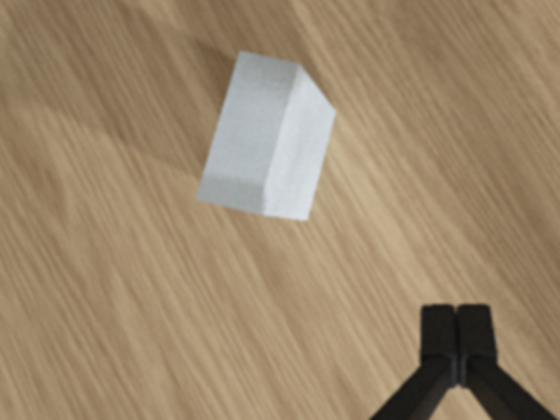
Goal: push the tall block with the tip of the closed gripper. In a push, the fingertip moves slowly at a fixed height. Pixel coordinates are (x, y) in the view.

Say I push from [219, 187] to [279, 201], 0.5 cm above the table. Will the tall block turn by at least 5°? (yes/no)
yes
